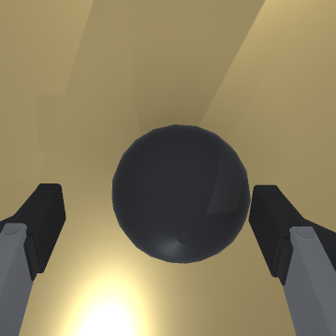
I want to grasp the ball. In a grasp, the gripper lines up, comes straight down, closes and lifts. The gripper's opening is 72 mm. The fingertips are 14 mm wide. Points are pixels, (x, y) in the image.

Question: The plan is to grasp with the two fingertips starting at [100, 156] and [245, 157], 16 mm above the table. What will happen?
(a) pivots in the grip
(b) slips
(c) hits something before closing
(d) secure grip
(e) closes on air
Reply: d
